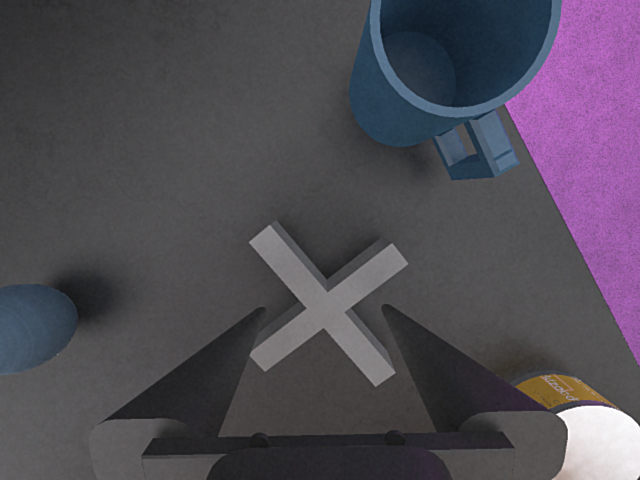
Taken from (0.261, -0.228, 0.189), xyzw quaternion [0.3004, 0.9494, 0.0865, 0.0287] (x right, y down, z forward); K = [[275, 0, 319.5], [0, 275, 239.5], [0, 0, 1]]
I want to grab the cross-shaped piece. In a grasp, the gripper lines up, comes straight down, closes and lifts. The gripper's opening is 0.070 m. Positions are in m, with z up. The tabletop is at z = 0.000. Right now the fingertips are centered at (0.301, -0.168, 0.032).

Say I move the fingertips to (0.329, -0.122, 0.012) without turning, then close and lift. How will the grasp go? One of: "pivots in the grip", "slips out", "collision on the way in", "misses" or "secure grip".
collision on the way in

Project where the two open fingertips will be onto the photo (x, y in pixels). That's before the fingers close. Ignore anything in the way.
(279, 368) and (376, 366)
